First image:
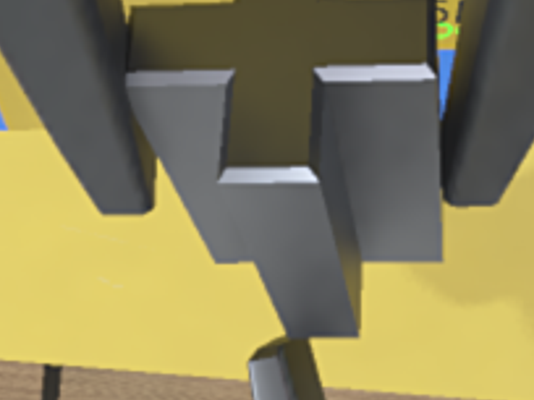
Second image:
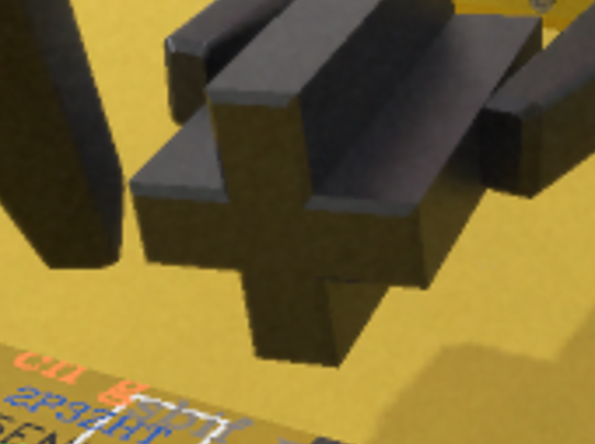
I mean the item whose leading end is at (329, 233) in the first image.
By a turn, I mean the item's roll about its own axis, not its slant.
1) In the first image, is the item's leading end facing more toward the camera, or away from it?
away

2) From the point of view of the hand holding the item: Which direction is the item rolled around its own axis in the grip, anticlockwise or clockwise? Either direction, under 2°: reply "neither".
clockwise

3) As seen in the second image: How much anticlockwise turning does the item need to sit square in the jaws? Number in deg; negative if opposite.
-4

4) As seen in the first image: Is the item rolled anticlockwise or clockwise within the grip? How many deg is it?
clockwise, 4°
